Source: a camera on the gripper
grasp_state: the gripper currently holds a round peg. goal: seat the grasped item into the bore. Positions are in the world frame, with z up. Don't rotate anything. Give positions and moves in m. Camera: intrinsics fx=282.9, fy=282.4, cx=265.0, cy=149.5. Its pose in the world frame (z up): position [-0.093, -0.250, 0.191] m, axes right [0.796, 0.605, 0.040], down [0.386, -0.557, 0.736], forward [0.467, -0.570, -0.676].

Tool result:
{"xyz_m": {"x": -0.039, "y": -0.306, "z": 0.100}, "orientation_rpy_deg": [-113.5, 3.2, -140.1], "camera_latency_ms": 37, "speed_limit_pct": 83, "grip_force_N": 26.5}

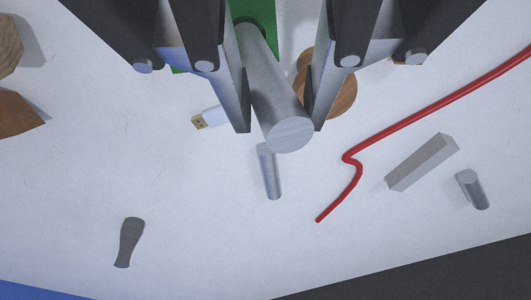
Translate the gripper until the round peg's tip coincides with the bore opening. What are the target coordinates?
{"x": -0.037, "y": -0.308, "z": 0.091}
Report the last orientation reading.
[-113.5, 3.2, -140.1]
